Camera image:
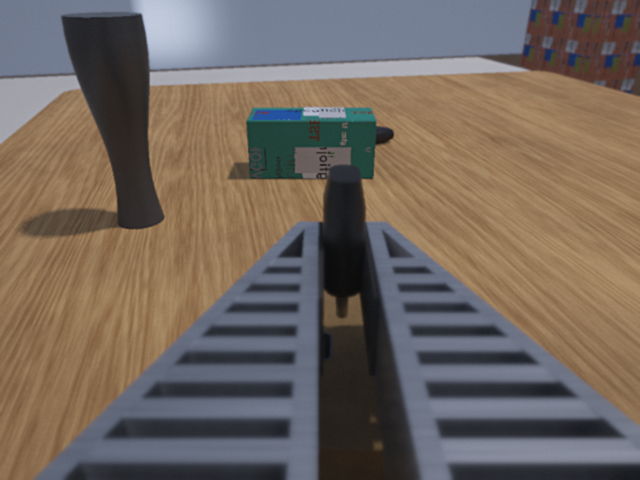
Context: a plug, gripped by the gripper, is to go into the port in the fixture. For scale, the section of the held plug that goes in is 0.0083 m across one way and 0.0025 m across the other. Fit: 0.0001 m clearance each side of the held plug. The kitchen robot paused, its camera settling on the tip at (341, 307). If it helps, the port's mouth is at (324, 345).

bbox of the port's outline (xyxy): [317, 333, 330, 358]
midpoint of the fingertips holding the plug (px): (341, 256)
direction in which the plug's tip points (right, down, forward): [0.00, 0.88, 0.47]
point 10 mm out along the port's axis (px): (324, 309)
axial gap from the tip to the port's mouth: 8.7 mm
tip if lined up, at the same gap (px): (324, 314)
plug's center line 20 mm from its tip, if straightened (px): (343, 226)
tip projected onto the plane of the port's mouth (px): (340, 338)

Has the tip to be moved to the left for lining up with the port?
yes

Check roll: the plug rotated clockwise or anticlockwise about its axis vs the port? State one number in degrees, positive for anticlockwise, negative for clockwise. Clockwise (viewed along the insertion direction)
3

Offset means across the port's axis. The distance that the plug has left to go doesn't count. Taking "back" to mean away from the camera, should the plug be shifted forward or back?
forward

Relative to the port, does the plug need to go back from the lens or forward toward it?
Forward toward the lens, 2.7 mm.
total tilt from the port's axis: 0°
